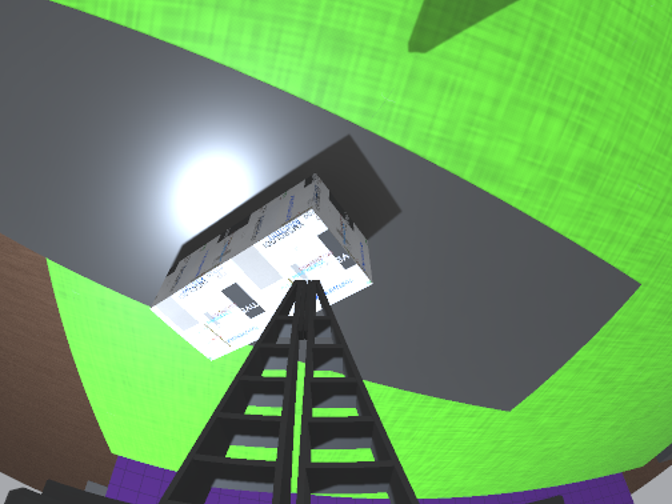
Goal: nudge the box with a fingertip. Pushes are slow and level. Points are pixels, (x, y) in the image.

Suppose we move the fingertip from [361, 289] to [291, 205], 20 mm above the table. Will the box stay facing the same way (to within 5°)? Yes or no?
No
